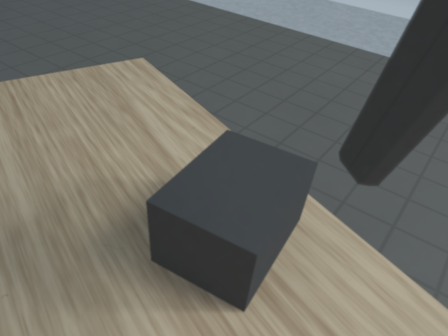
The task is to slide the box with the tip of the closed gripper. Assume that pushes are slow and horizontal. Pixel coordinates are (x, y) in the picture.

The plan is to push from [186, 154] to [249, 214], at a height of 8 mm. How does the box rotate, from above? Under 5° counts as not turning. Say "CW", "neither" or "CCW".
CW
